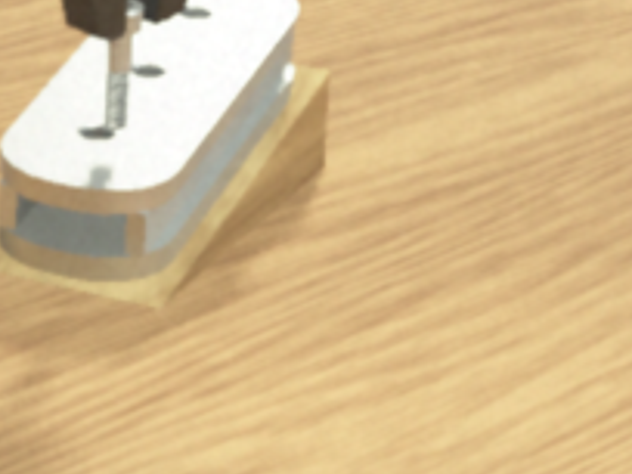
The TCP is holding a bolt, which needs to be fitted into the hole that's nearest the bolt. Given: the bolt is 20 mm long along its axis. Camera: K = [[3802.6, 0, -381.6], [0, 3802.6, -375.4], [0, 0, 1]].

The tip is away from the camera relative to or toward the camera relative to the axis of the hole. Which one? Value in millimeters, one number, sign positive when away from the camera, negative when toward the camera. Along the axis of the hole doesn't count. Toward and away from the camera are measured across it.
-2
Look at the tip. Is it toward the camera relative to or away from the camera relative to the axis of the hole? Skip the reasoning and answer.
Toward
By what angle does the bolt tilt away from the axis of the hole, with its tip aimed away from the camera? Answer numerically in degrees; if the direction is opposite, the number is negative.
0
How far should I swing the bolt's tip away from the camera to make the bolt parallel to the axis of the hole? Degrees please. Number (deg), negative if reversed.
0
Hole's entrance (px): (96, 132)
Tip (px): (115, 124)
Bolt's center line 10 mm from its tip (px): (119, 64)
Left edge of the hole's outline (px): (78, 131)
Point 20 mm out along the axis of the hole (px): (102, 12)
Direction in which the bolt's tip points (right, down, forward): [-0.01, 0.95, 0.31]
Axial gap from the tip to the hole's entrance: 3 mm
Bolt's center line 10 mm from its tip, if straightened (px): (119, 64)
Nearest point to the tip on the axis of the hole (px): (97, 116)
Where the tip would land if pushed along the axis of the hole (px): (115, 140)
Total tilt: 0°
